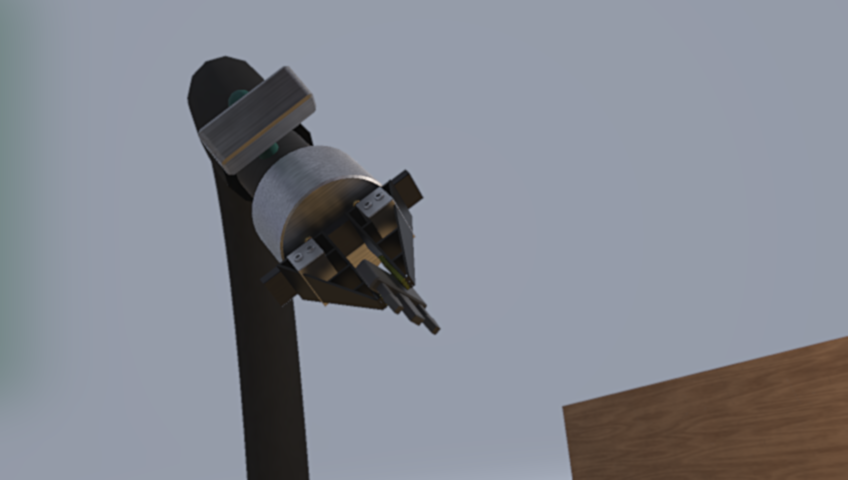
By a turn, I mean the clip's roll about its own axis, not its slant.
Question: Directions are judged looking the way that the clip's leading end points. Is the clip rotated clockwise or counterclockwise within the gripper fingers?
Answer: clockwise
